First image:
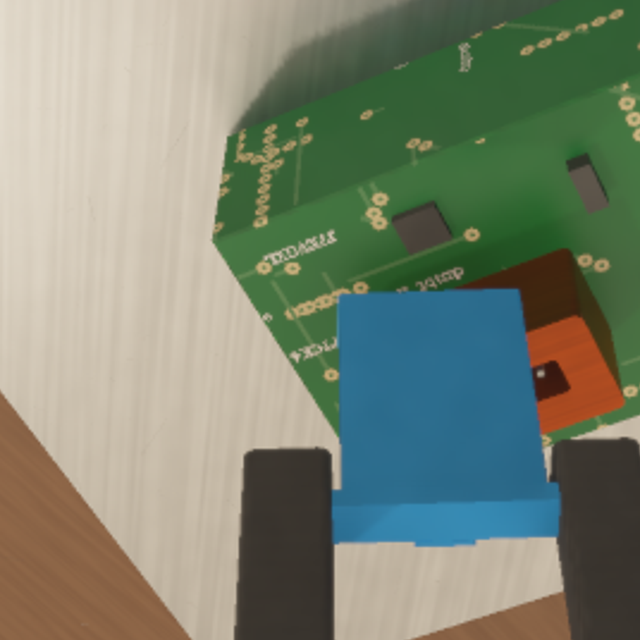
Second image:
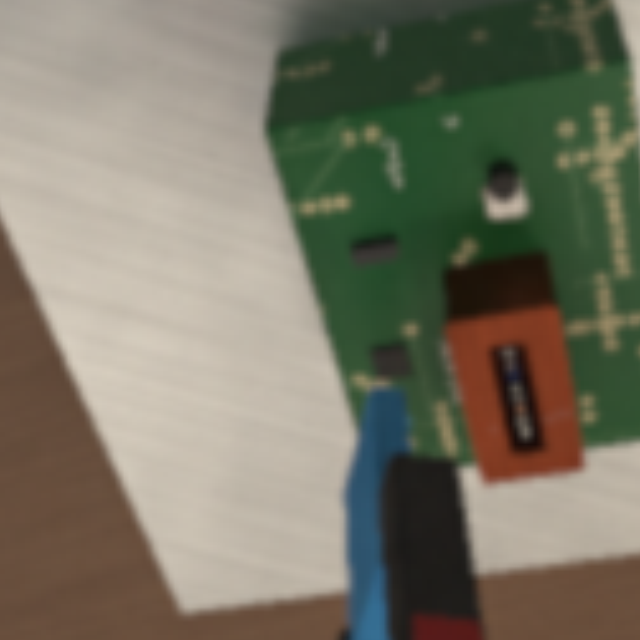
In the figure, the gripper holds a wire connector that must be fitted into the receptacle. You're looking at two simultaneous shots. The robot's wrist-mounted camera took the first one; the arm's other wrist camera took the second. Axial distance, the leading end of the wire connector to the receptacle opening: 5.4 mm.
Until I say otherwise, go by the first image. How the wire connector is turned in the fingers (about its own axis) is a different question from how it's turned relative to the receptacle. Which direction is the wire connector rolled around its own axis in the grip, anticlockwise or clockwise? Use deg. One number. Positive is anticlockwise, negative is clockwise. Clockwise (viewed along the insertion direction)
0

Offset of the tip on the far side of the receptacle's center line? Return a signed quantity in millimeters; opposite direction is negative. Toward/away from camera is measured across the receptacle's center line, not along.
-19

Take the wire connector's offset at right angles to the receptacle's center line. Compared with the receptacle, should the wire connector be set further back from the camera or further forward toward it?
Further back

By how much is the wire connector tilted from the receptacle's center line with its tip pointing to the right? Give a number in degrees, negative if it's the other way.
-1

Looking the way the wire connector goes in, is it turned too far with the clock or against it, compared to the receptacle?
With it

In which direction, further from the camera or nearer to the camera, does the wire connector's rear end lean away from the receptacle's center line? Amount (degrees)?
Further, 4°
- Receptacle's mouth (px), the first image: (484, 402)
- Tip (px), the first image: (428, 305)
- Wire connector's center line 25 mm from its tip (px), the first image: (443, 484)
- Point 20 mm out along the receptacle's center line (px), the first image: (495, 531)
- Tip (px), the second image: (373, 441)
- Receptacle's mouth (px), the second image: (517, 400)
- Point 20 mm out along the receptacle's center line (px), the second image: (530, 509)
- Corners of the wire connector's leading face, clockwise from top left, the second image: (370, 383), (405, 388), (375, 495), (342, 491)
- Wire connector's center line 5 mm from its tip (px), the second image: (375, 467)
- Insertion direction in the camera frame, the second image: [0.04, -0.59, 0.81]
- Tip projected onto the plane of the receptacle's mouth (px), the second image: (373, 414)
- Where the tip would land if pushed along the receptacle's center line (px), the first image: (427, 274)

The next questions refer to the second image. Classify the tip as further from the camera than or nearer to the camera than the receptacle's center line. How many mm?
Further, 1 mm

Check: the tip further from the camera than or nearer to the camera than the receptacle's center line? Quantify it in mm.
Further, 1 mm
